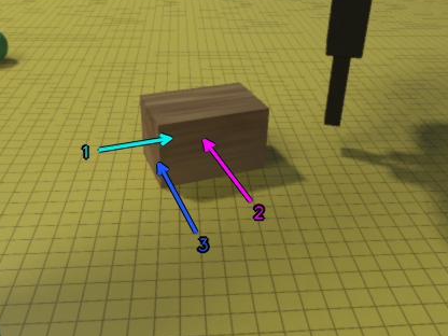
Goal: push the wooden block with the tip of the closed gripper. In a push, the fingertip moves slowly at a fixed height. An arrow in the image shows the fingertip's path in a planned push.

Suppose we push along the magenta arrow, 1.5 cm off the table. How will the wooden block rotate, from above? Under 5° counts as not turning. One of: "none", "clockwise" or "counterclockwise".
none
